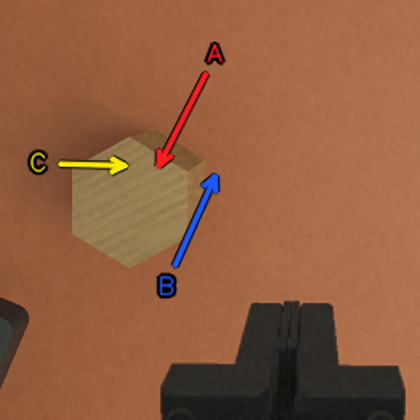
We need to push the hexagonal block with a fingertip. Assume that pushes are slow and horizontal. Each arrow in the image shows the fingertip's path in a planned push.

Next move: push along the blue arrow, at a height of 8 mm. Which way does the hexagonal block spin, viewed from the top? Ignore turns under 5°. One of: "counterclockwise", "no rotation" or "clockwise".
counterclockwise
